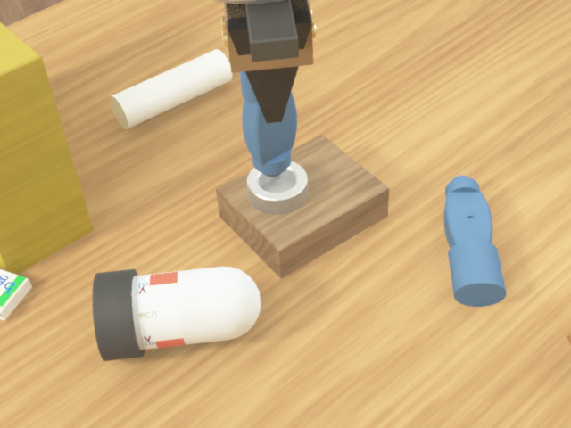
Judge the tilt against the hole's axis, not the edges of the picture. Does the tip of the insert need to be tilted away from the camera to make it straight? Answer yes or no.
no

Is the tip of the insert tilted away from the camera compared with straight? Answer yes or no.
yes

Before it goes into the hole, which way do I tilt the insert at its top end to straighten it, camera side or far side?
Far side

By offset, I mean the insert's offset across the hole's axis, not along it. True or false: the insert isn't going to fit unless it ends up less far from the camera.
False

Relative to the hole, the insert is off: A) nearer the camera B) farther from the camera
A

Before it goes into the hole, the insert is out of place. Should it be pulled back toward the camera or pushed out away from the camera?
Pushed out

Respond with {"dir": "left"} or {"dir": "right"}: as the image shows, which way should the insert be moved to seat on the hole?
{"dir": "right"}

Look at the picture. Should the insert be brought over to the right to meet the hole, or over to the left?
right
